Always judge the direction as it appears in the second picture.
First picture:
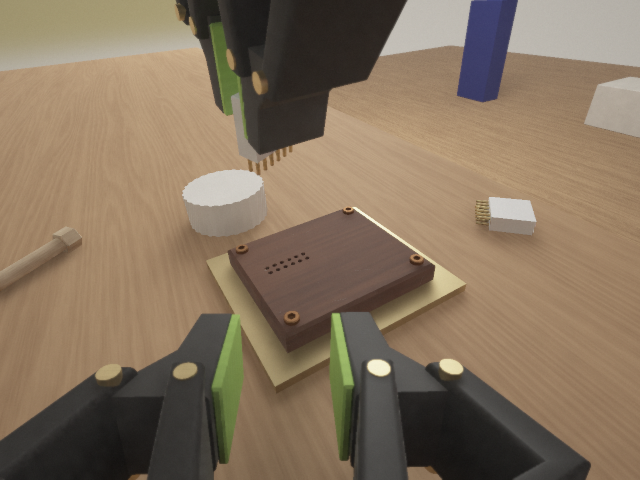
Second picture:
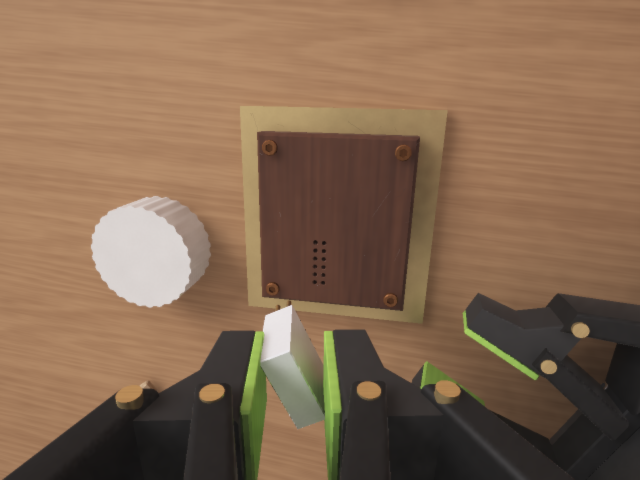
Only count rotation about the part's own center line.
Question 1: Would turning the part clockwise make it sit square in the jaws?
yes
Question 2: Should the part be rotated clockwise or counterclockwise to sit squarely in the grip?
clockwise
